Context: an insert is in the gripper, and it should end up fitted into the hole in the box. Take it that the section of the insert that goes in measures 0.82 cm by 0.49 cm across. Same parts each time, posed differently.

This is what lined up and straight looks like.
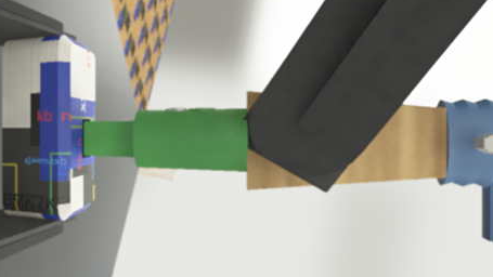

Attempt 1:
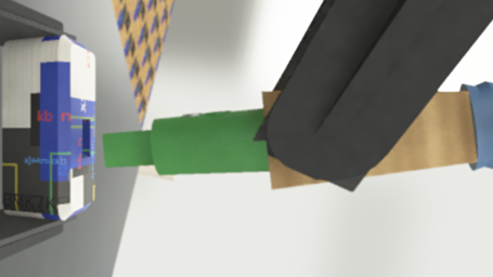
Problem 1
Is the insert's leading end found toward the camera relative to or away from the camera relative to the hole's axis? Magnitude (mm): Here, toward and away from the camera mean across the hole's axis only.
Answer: 4 mm away
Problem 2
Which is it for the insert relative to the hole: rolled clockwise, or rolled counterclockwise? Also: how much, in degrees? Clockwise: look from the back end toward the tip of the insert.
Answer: 0°
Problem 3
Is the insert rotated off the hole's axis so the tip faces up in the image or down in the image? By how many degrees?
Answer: 5° down
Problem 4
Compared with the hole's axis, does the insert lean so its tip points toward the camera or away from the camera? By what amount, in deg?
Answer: 4° away
